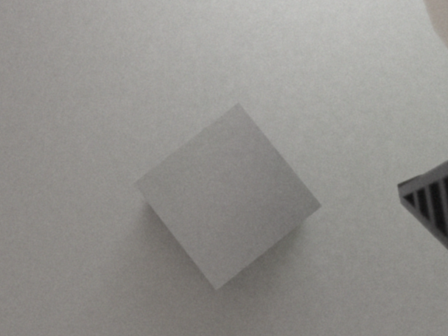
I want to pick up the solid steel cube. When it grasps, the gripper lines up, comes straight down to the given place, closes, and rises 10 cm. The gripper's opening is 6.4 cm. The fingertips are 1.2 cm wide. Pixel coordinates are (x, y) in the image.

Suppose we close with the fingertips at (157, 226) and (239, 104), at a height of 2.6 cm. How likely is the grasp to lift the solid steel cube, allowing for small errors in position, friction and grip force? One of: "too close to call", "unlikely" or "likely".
too close to call
